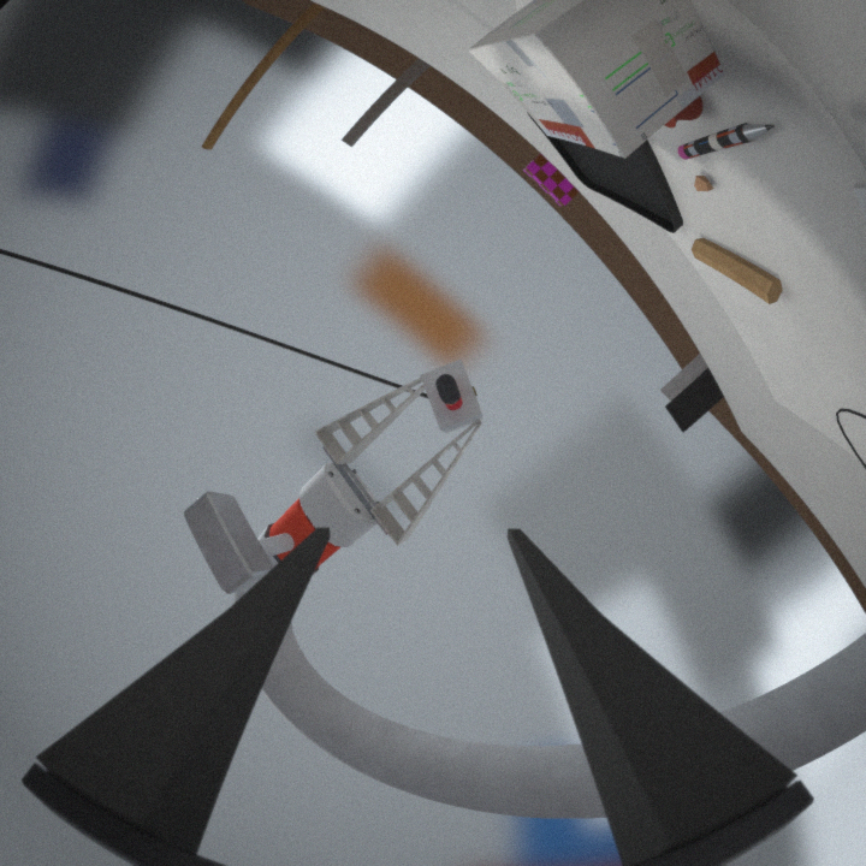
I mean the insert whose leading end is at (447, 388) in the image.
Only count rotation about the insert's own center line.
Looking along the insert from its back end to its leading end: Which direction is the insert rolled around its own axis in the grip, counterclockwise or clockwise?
Counterclockwise

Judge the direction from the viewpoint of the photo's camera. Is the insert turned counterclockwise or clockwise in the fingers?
Clockwise

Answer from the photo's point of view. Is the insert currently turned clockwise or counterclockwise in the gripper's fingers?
Clockwise
